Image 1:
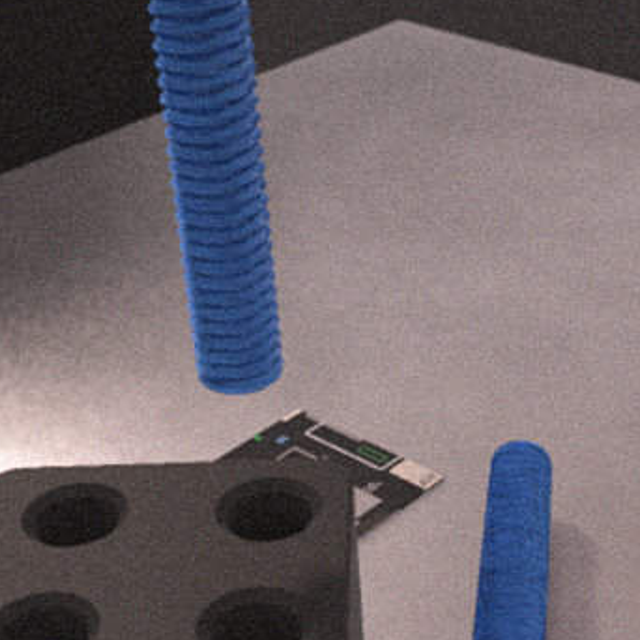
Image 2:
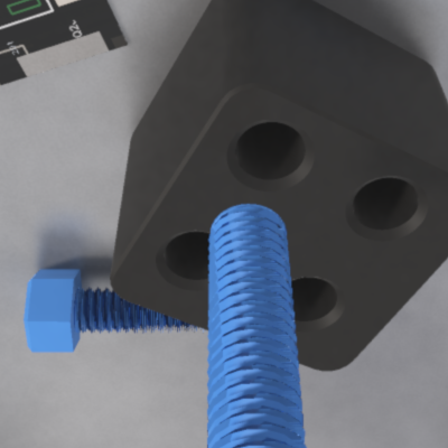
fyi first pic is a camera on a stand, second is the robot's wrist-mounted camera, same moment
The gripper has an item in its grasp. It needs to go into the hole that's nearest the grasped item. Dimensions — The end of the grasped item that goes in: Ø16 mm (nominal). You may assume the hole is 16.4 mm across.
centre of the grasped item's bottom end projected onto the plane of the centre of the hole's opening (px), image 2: (244, 157)
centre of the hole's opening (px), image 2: (270, 156)
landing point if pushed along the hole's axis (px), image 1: (254, 492)
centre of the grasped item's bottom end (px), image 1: (240, 373)
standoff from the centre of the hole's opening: 26.6 mm
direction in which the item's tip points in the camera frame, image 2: [-0.06, -0.59, 0.81]
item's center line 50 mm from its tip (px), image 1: (211, 109)
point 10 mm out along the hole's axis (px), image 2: (273, 182)
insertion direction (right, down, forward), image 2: [-0.06, -0.59, 0.81]
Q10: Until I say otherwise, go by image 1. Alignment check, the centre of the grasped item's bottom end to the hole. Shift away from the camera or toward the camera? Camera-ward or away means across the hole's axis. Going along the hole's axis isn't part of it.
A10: toward
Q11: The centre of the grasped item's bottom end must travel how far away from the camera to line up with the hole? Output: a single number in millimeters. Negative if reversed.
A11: -5.5
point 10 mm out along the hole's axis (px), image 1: (263, 464)
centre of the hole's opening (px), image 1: (268, 508)
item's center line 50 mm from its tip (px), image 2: (256, 434)
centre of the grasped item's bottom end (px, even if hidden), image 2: (247, 231)
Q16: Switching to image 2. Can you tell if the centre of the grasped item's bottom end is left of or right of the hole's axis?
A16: left
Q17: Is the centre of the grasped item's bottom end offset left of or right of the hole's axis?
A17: left
